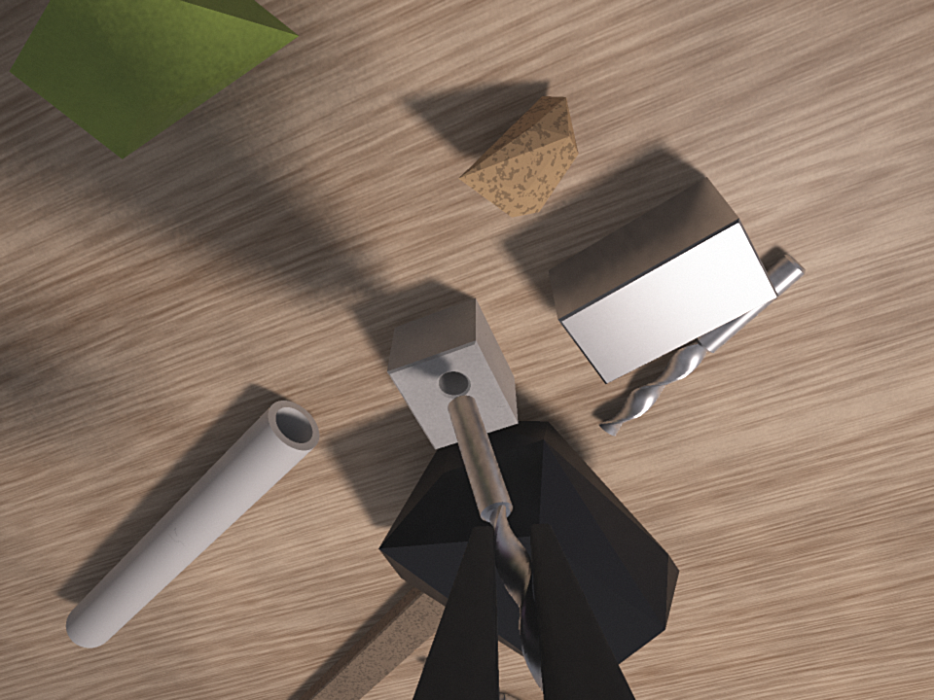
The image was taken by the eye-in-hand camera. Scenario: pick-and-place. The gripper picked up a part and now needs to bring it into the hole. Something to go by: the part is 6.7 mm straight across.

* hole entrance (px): (453, 384)
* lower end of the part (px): (461, 403)
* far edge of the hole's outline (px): (453, 396)
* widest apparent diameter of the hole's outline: 30 px
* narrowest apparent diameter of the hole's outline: 24 px
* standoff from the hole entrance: 10.1 mm
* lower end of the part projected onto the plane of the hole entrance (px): (461, 376)
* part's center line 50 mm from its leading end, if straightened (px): (456, 592)

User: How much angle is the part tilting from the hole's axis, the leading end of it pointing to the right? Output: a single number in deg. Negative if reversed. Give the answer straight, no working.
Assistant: -15

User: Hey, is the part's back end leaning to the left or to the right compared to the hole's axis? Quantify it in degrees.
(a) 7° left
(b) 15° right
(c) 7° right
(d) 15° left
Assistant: b

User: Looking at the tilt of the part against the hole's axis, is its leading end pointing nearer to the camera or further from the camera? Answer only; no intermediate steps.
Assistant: nearer

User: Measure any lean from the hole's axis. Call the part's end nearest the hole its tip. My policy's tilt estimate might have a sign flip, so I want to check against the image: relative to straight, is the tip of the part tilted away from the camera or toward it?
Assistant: The tip is tilted toward the camera.

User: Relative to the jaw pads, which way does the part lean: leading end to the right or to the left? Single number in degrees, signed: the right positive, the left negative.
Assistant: -14

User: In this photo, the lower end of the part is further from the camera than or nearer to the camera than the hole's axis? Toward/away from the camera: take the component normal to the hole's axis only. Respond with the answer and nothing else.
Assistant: nearer

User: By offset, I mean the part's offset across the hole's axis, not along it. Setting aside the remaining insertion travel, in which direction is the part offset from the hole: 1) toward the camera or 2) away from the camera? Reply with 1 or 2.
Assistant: 1

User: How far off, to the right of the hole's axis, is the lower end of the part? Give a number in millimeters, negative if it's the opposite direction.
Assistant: 1.9

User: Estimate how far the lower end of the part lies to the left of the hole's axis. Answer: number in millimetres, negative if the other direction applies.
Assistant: -1.9
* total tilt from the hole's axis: 18°
